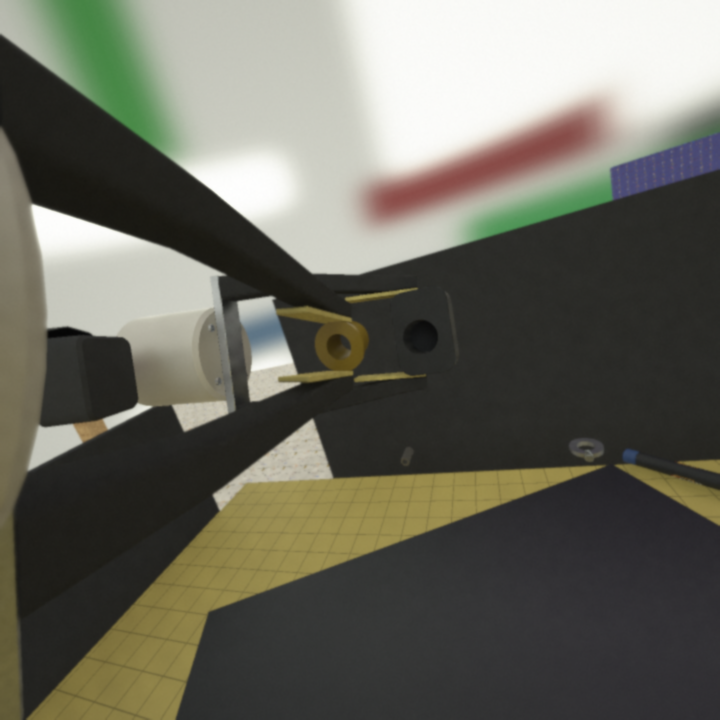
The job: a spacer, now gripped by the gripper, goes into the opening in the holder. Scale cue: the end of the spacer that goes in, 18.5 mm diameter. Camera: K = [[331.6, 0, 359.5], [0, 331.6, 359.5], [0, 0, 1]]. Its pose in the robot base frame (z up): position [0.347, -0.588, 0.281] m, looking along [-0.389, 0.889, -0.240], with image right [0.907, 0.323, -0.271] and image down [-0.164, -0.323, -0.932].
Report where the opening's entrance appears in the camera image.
(420, 337)

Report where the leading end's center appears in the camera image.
(351, 338)

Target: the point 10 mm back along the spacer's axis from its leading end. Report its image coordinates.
(344, 343)

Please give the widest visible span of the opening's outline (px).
35

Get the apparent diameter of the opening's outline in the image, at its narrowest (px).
35

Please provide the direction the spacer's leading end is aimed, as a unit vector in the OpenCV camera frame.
[0.34, -0.29, 0.89]

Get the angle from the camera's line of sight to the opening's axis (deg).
10

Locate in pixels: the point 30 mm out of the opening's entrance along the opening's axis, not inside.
(408, 339)

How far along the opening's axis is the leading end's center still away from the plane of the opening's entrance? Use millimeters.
Hard to tell from nearly end-on: roughly 18 to 38 mm. A side view would help.

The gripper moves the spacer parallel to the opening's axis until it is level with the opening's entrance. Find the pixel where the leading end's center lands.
(366, 337)

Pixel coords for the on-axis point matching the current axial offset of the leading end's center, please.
(412, 338)

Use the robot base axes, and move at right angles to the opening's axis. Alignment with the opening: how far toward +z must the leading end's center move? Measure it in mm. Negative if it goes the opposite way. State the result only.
-6.1

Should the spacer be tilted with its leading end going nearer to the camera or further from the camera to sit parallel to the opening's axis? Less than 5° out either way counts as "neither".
neither

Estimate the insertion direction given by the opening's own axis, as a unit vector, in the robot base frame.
[-0.03, 0.97, -0.22]

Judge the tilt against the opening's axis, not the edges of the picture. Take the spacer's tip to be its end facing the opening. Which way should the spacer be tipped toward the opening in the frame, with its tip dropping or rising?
dropping

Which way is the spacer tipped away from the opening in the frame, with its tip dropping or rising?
rising

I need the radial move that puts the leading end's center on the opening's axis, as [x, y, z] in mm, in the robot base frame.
[30.8, -0.5, -6.1]

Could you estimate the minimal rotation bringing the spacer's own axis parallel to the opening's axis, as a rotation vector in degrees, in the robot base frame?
[-11, 0, 2]

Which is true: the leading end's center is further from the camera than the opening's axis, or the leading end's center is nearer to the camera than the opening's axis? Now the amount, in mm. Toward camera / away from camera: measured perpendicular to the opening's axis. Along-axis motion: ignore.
31.1 mm further
